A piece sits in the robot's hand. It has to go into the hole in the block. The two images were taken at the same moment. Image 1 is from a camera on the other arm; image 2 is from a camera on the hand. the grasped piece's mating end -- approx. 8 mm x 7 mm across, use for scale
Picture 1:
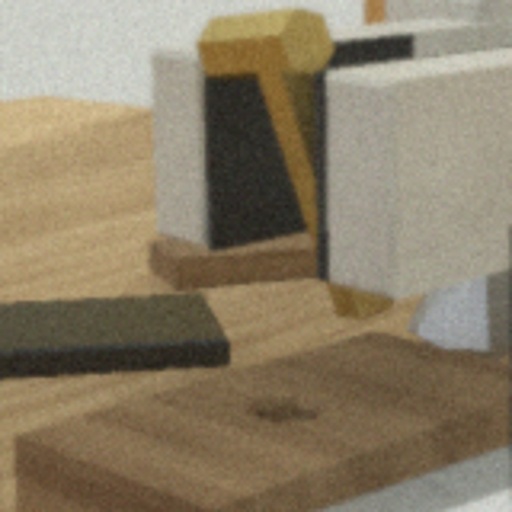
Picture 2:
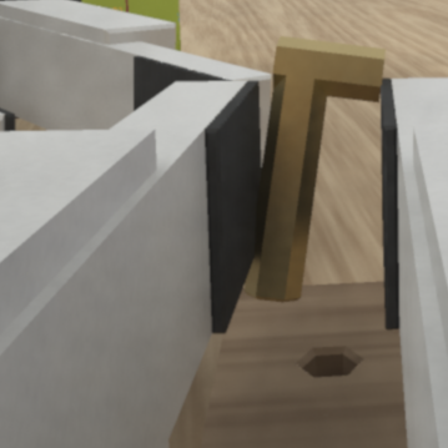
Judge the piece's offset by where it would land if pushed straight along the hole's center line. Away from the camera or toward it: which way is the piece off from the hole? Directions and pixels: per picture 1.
toward

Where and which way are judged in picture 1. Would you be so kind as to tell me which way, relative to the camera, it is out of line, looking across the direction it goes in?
Toward the camera

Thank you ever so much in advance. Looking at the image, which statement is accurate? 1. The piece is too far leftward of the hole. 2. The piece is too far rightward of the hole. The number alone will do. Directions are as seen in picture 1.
2

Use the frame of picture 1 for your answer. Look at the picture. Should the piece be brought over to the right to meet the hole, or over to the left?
left

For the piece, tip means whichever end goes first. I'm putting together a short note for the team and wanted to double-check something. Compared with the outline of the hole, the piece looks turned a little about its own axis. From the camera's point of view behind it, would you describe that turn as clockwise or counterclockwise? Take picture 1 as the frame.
Clockwise

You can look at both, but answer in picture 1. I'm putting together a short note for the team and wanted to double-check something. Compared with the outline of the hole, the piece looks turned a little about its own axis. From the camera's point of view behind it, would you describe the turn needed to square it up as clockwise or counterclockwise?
Counterclockwise

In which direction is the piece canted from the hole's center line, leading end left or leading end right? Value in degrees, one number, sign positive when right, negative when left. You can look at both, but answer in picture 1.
18

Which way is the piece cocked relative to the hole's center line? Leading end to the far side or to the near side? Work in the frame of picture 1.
far side

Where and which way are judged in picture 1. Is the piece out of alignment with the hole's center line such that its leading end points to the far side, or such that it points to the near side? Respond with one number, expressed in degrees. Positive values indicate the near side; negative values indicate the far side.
-6
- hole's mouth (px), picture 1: (287, 408)
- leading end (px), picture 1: (369, 307)
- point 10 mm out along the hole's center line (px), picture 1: (287, 328)
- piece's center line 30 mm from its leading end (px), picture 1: (293, 70)
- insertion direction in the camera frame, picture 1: [-0.02, 0.99, 0.16]
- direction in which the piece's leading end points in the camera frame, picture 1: [0.28, 0.92, 0.26]
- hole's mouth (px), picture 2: (329, 361)
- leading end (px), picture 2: (272, 298)
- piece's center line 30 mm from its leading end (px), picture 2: (300, 88)
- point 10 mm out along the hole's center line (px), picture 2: (328, 298)
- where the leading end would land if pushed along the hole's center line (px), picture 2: (274, 384)
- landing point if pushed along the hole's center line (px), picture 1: (367, 413)

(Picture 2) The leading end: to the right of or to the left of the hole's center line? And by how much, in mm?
left, 8.2 mm

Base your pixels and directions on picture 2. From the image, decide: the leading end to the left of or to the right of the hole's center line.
left
